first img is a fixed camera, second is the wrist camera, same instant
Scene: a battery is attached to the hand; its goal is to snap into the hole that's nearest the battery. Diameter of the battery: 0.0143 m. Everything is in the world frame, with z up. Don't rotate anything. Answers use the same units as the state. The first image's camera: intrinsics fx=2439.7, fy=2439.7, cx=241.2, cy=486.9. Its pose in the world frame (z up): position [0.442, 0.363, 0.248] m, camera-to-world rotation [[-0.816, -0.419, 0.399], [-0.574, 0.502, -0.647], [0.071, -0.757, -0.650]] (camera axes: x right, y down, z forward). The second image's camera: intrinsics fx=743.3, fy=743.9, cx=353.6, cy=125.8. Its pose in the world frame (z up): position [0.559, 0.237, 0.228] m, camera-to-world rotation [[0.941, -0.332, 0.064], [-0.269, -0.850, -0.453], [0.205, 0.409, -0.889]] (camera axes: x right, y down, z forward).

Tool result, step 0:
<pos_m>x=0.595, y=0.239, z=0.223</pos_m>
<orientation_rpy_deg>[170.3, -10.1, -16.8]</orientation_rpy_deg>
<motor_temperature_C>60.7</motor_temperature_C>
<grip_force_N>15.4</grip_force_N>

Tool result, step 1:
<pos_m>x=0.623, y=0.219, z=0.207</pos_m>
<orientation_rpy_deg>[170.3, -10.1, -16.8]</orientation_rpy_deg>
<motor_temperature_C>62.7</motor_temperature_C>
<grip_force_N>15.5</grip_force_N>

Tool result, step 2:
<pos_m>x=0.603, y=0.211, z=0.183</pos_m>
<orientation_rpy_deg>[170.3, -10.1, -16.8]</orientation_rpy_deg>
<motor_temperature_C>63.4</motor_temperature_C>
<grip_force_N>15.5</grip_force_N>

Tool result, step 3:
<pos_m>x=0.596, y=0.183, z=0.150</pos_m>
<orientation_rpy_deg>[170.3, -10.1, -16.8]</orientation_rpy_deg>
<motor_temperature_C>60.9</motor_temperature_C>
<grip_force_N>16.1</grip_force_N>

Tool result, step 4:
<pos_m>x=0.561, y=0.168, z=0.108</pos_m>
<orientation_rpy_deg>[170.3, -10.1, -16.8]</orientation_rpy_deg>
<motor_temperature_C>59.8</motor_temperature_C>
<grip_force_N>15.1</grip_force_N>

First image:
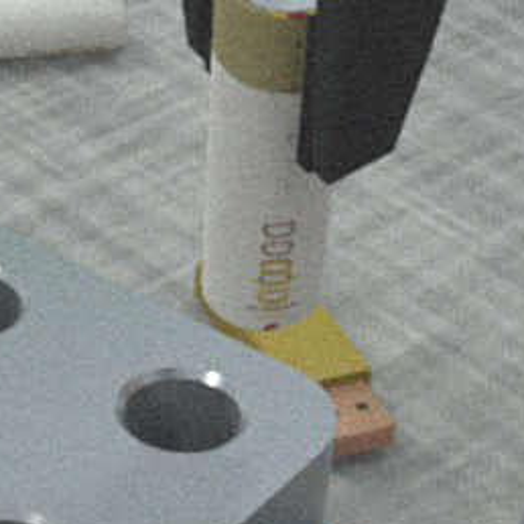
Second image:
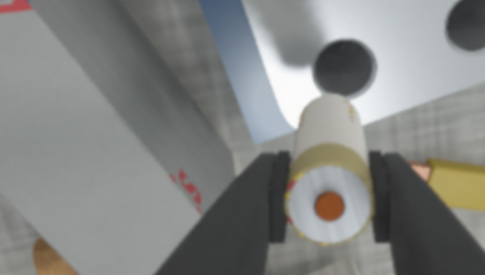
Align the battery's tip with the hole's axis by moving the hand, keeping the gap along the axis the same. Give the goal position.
x=0.570, y=0.170, z=0.108
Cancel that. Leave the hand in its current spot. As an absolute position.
x=0.561, y=0.168, z=0.108
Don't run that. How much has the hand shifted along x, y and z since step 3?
x=-0.035, y=-0.015, z=-0.042
